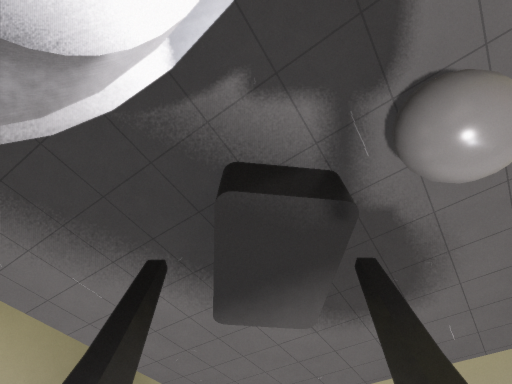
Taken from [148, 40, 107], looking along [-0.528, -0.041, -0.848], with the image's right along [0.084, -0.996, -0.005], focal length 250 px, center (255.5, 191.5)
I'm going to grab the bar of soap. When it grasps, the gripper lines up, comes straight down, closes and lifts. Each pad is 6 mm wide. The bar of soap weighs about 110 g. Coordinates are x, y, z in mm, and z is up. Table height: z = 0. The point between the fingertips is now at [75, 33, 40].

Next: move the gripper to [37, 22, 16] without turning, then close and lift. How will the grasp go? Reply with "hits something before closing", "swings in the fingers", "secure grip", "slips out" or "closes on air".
secure grip

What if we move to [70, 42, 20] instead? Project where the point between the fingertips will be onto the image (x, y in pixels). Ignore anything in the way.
[238, 235]

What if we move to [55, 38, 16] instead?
[245, 253]

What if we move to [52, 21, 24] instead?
[278, 271]
